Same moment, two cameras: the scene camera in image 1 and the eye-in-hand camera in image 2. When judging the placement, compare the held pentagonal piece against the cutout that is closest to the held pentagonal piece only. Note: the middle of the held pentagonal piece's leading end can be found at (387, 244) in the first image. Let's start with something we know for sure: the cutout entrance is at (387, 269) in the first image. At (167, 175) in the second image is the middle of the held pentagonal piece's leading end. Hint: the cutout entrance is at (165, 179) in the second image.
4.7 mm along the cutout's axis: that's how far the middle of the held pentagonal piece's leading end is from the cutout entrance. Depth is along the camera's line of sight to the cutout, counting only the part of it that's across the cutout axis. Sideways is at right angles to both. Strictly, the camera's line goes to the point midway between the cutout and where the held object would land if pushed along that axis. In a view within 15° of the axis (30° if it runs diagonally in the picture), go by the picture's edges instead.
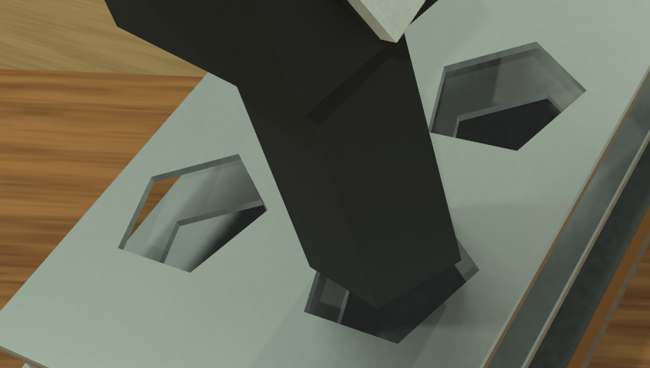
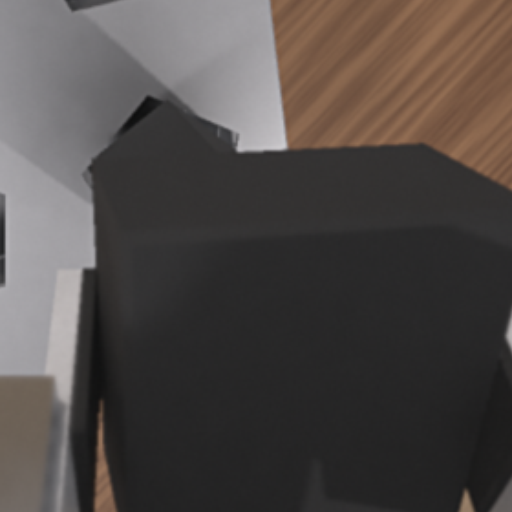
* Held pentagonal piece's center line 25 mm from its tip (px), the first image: (357, 152)
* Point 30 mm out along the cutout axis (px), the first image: (345, 162)
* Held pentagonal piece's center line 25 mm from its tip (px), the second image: (193, 216)
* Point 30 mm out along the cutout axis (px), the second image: (193, 232)
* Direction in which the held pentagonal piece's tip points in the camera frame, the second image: [-0.19, -0.49, 0.85]
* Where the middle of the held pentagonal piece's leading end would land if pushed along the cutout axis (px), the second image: (163, 168)
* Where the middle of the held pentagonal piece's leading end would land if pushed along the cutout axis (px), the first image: (393, 259)
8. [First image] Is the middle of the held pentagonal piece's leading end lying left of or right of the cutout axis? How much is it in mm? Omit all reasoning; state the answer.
2 mm right
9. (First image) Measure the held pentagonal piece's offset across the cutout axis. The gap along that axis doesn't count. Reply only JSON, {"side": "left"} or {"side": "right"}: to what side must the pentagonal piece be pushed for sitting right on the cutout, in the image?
{"side": "left"}
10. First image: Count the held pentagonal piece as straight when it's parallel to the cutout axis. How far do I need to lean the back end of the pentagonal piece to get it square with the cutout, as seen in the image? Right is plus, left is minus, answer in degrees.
-2°
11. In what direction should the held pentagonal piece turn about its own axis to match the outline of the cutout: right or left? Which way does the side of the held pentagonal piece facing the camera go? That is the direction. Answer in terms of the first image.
Right
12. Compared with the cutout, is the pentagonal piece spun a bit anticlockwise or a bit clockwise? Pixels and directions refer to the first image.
clockwise
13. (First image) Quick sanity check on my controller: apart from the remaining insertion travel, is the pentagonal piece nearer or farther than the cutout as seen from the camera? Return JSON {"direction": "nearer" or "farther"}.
{"direction": "farther"}
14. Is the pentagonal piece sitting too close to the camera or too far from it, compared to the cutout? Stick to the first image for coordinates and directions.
Too far
